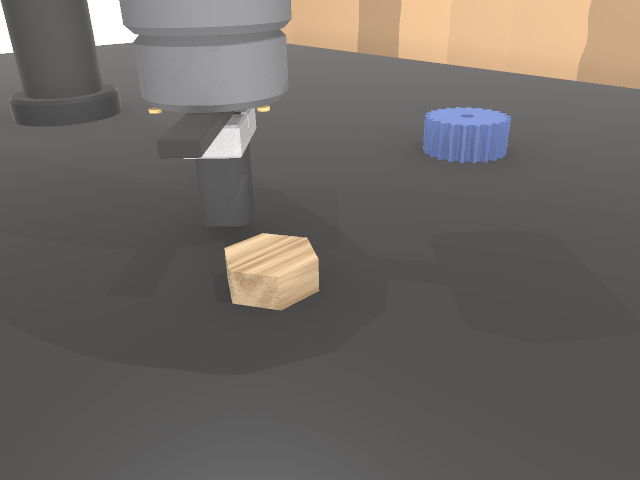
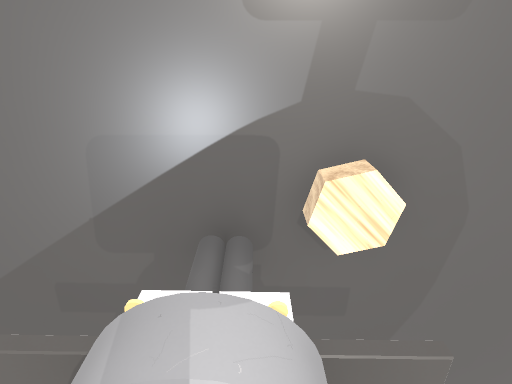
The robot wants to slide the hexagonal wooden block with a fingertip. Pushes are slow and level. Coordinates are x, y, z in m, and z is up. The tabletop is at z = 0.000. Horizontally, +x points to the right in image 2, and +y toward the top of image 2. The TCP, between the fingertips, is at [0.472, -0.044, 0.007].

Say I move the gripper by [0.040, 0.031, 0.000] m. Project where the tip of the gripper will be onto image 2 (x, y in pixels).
[328, 189]

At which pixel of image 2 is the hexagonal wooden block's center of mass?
[351, 207]

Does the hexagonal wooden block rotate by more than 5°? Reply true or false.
true

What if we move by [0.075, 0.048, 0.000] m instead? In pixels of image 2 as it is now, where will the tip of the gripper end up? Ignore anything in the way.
[427, 144]
